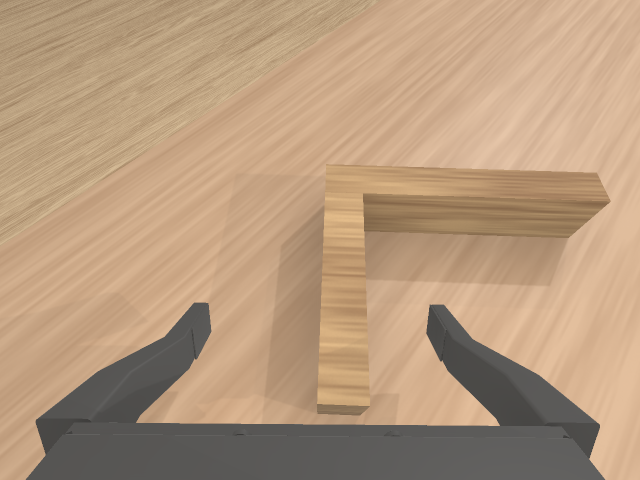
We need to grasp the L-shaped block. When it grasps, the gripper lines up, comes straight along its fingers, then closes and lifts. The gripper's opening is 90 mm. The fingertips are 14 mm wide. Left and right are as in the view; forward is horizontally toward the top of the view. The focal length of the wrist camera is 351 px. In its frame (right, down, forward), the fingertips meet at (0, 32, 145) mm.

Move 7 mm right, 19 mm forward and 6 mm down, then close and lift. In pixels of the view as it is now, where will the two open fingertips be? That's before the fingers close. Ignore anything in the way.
(236, 280) and (433, 282)

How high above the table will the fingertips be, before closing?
22 mm

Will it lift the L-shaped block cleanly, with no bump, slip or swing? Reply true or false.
true
